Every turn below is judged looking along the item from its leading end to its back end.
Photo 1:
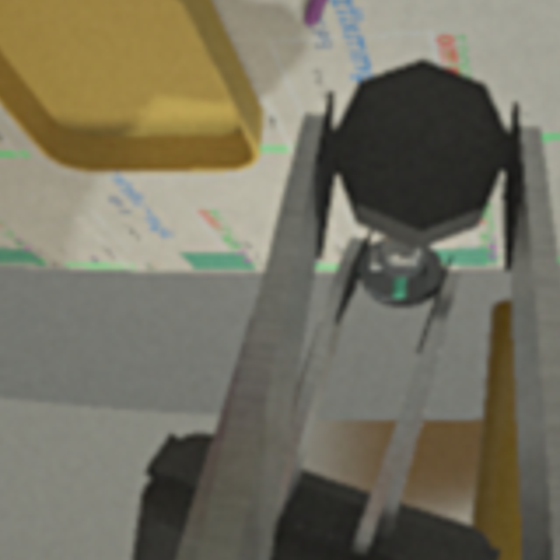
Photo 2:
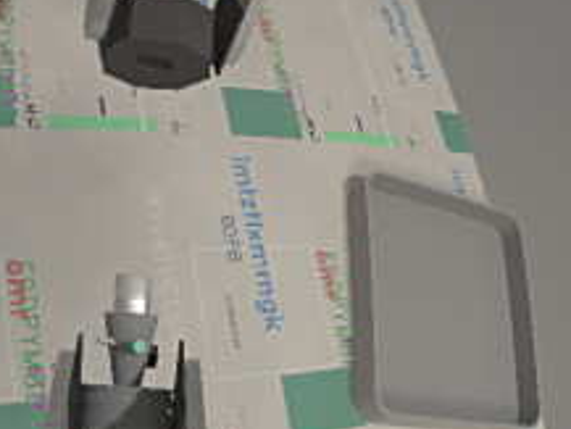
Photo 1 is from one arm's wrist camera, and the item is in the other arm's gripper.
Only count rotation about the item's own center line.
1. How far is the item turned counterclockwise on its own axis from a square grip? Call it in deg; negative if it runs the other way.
13.9
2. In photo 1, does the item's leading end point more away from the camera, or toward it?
Toward
